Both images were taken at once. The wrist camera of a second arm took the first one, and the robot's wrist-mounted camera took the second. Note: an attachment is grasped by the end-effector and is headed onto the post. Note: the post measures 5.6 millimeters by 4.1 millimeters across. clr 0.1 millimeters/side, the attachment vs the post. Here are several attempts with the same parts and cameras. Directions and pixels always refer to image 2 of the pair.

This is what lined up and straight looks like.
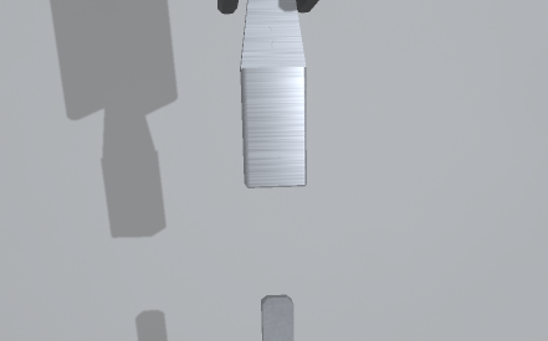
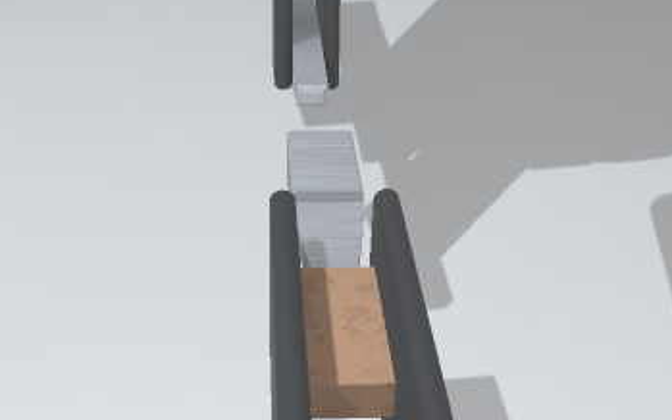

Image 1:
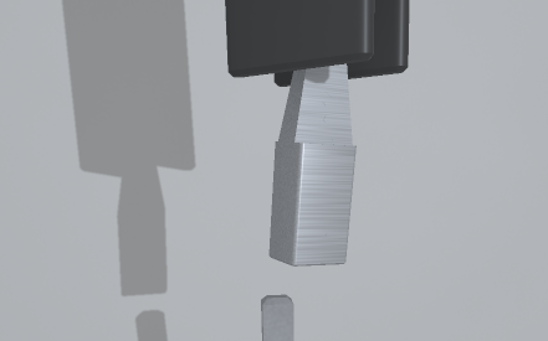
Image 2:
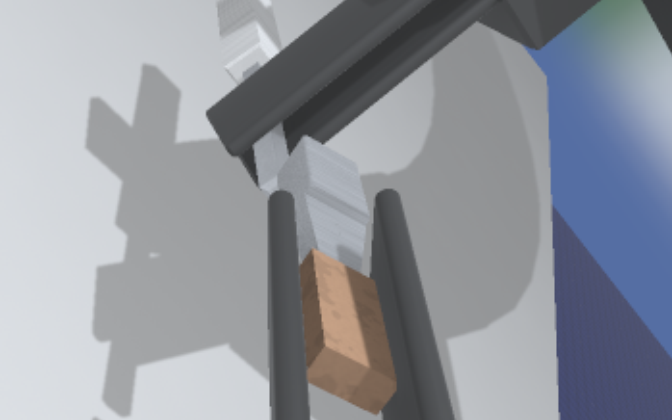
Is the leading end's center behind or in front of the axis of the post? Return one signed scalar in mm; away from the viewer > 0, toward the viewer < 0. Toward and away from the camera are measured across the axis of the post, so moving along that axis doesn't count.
-7.8
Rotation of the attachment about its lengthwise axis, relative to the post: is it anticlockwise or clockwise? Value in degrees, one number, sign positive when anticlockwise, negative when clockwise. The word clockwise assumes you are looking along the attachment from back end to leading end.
23
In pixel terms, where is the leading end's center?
[316, 170]
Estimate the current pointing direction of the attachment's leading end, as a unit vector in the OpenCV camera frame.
[-0.07, -0.38, 0.92]

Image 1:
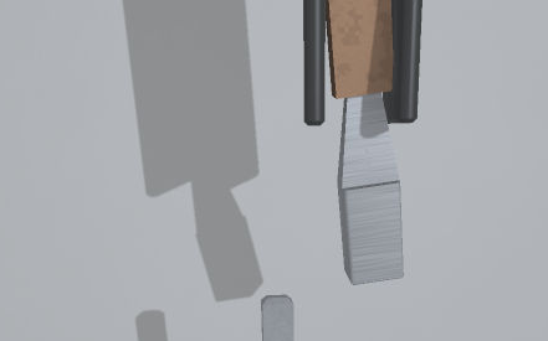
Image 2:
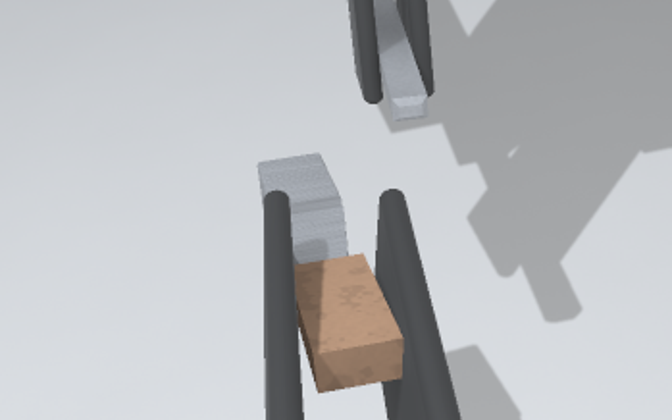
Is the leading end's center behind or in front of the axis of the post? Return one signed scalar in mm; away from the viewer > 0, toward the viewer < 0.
8.0
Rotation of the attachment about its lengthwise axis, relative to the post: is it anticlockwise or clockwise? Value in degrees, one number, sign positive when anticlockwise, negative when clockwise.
-1
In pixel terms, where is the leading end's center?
[291, 181]
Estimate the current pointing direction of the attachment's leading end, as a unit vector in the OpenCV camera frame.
[-0.16, -0.32, 0.93]
